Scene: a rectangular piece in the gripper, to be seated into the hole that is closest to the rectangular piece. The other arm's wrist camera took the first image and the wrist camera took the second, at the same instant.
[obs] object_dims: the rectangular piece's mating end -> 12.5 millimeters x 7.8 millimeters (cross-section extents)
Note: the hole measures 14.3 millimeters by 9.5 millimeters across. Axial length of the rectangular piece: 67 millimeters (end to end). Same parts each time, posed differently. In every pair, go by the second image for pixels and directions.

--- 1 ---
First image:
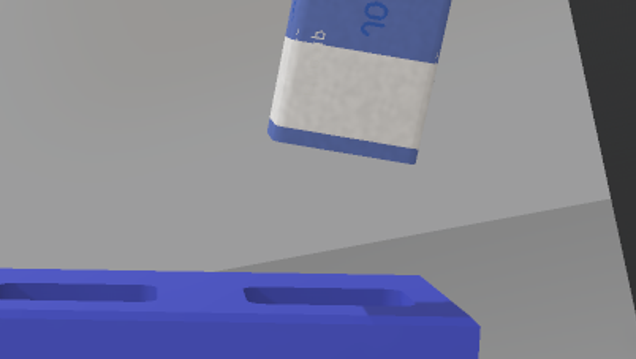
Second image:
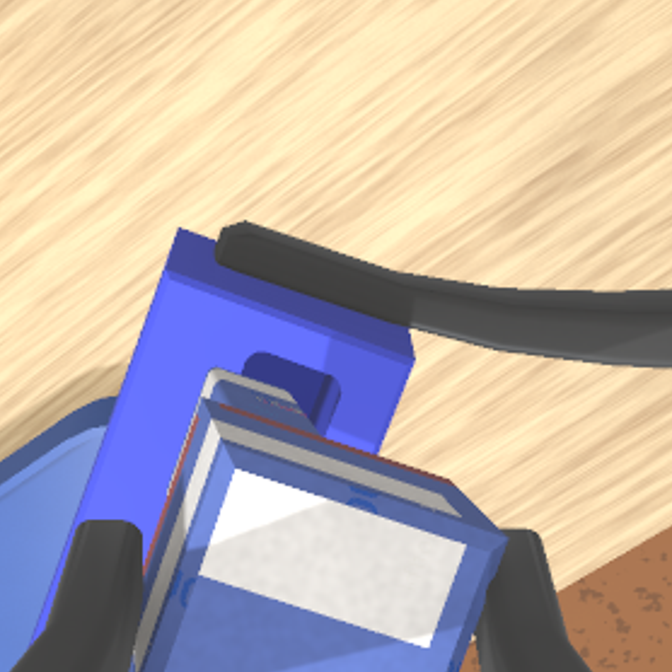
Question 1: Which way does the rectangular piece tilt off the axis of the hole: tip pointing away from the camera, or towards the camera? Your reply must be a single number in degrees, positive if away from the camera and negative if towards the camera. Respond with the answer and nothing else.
+7

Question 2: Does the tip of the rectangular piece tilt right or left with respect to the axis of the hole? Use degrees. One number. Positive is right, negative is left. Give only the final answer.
-6

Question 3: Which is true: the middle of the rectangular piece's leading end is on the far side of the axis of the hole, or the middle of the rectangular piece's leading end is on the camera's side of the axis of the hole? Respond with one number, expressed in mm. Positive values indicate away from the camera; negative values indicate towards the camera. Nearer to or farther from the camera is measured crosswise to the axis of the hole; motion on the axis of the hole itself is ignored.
-2.2

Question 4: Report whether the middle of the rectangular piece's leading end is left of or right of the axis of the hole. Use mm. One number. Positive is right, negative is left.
-3.9

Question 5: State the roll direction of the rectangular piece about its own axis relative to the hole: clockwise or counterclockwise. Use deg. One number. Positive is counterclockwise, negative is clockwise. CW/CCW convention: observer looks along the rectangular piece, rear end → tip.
+1

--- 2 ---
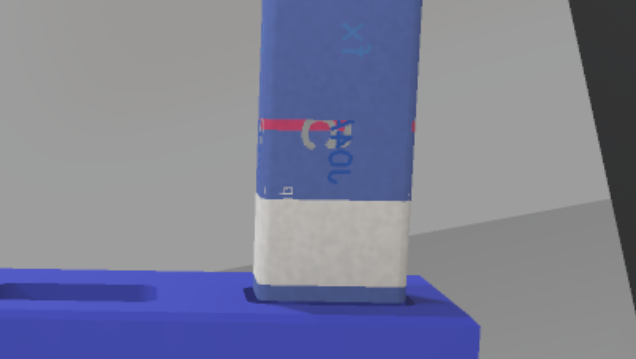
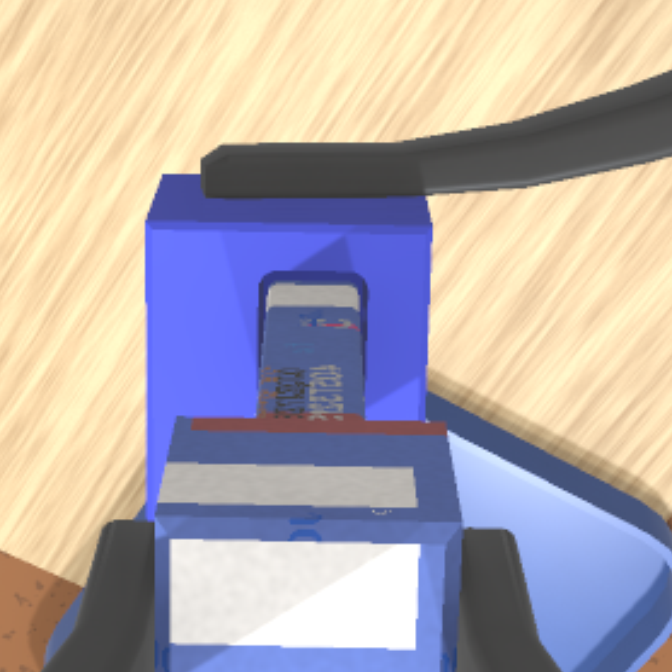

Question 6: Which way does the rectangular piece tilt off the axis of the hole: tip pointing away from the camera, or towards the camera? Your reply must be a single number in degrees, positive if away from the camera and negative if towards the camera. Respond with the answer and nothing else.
0

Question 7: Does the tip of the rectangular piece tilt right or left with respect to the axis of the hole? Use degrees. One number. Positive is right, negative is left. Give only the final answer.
0

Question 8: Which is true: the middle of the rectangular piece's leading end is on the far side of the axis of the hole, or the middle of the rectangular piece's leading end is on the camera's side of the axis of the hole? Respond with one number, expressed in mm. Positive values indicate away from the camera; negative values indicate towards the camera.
0.0

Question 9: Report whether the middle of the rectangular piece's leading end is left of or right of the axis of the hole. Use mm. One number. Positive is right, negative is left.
0.0

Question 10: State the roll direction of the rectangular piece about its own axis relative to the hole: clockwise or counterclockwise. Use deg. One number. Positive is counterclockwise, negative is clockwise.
0
